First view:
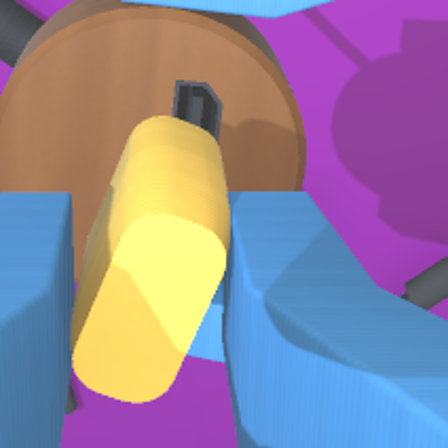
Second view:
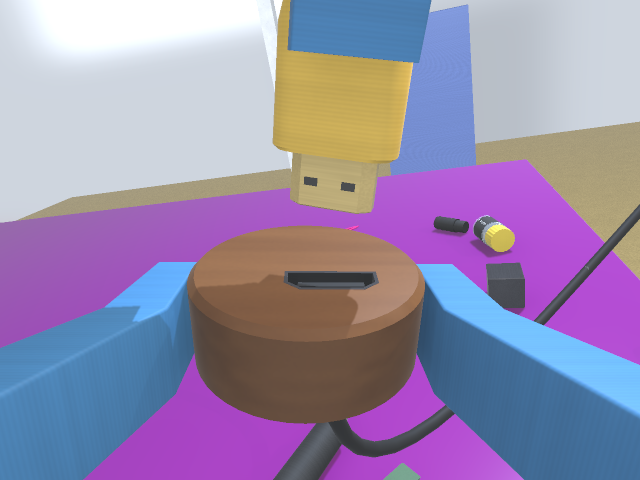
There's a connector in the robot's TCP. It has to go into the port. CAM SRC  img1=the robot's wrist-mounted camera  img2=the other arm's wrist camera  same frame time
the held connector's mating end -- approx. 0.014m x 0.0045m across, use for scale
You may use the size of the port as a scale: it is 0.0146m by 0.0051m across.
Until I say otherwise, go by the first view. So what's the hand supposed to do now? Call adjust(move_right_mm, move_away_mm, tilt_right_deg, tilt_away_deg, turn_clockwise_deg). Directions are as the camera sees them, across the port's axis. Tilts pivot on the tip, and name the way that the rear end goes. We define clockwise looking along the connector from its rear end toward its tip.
adjust(5.2, 0.4, 0, 4, -17)
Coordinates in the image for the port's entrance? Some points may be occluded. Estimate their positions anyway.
(194, 140)
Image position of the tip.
(153, 174)
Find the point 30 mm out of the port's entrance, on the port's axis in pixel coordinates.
(205, 252)
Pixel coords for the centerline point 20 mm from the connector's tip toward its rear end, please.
(150, 245)
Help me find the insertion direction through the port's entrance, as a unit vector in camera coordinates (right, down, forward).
[-0.04, -0.37, 0.93]
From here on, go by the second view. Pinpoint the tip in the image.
(330, 205)
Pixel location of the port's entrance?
(331, 280)
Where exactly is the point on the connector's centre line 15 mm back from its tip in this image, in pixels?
(339, 113)
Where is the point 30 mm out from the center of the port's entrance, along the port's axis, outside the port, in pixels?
(337, 91)
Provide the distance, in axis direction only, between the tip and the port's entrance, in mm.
11.3
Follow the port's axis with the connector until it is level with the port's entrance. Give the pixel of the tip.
(328, 266)
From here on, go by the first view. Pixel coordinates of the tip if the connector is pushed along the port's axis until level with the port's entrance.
(153, 138)
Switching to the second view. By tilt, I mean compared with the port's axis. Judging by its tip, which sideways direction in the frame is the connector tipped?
Left
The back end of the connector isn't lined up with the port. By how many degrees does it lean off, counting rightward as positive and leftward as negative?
+4°
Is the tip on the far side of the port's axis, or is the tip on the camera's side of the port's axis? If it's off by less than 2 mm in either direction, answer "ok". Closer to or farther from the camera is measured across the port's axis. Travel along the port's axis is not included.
Far side
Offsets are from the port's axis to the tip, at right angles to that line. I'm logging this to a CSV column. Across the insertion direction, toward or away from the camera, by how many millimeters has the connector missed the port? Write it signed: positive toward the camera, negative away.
-5.2
